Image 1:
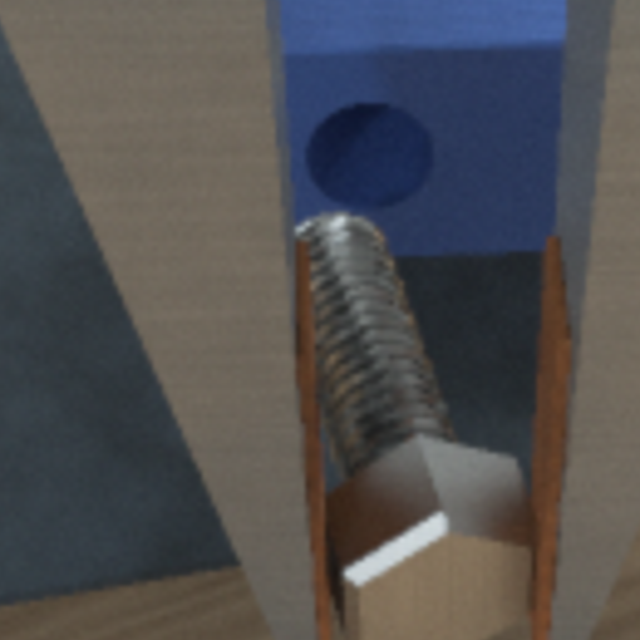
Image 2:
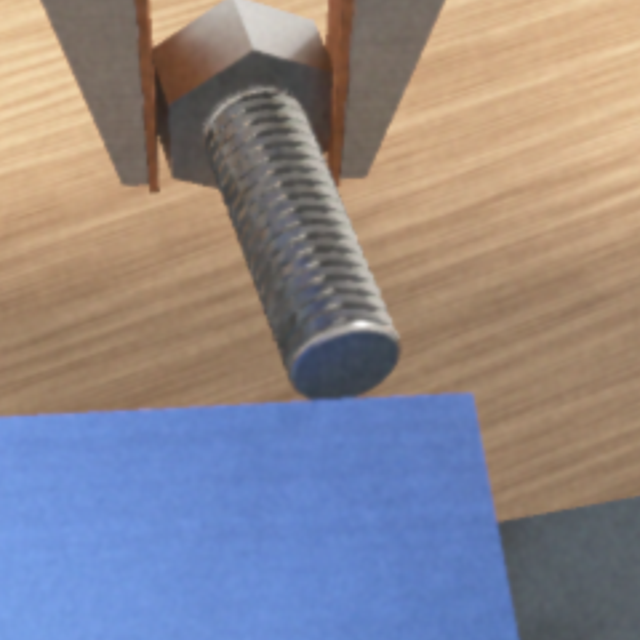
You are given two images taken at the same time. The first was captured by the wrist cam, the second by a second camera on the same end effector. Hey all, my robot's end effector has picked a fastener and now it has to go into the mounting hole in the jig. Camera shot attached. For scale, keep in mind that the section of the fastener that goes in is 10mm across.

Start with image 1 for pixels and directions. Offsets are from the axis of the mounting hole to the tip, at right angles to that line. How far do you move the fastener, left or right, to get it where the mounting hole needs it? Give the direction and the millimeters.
4.0 mm right

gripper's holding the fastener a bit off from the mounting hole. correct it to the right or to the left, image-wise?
to the right

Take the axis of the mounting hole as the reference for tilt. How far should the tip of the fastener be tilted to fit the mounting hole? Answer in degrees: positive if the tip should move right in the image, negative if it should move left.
+11°

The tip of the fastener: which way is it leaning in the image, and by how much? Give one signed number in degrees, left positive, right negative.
11°

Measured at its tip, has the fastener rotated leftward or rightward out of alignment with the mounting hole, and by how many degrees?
Leftward, 11°
